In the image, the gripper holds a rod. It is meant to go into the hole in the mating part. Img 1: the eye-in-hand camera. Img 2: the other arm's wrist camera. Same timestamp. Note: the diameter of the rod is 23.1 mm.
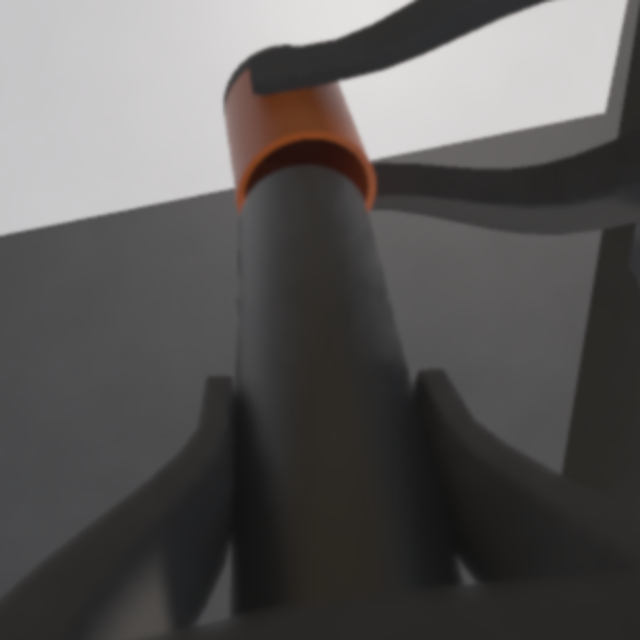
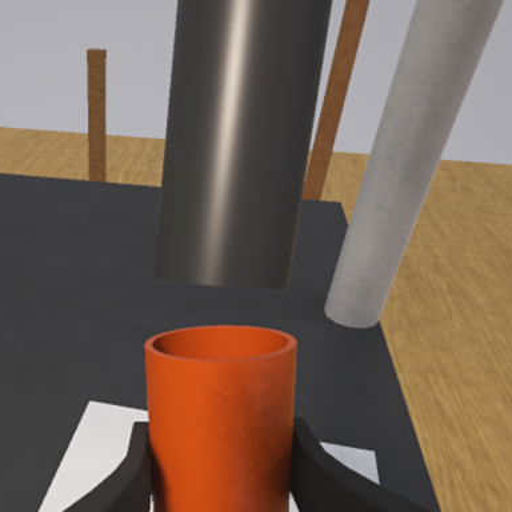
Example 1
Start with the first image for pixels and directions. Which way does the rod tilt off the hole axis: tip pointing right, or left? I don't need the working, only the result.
Right
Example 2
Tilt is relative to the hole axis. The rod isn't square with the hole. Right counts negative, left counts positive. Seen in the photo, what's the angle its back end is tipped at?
3.3°
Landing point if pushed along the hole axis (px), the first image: [295, 196]
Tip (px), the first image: [302, 225]
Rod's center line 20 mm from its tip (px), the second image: [234, 157]
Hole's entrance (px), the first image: [306, 195]
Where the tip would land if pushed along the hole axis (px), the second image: [219, 338]
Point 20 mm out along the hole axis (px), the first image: [322, 257]
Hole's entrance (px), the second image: [218, 341]
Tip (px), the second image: [219, 282]
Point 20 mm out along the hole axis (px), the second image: [218, 222]
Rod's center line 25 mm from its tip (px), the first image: [311, 299]
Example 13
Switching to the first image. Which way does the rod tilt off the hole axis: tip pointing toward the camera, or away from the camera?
Away
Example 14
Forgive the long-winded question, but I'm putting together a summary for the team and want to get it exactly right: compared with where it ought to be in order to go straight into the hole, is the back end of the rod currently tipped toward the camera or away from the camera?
Toward
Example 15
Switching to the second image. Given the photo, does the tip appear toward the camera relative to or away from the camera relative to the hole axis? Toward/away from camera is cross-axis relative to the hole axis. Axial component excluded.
Away
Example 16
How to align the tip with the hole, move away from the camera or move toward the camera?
Toward
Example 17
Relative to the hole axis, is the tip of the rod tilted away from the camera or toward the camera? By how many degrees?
Toward, 4.7°
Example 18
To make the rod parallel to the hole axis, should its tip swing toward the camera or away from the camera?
Away
